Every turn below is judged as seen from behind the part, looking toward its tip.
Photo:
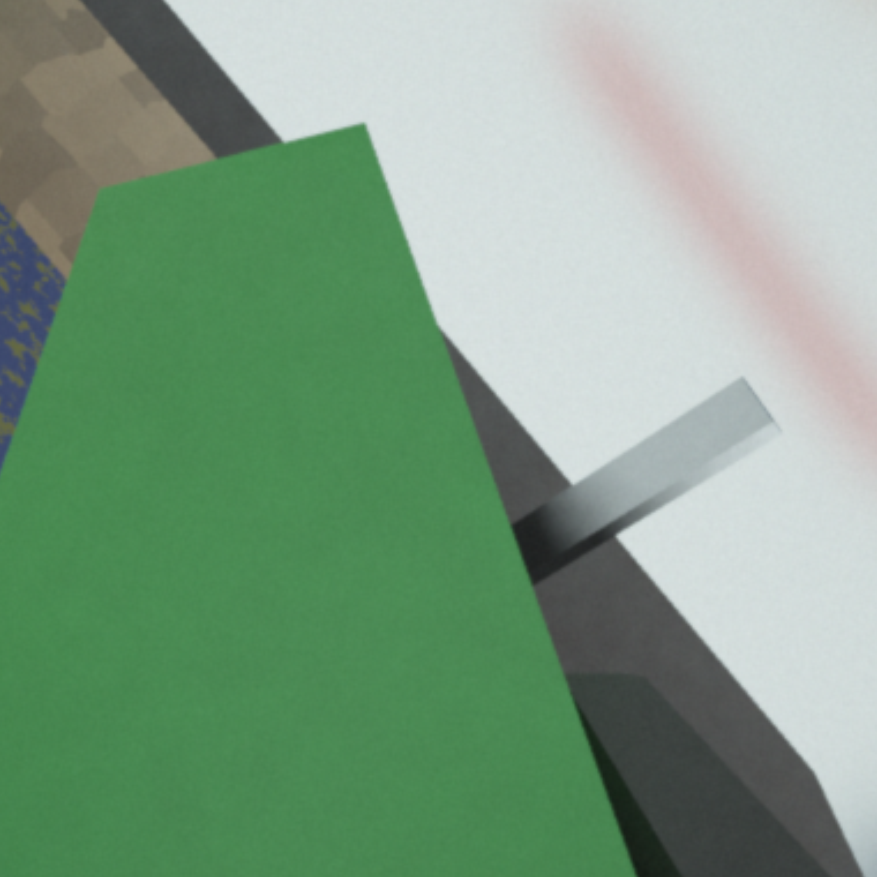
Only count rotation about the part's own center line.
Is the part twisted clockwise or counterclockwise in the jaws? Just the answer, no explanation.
counterclockwise
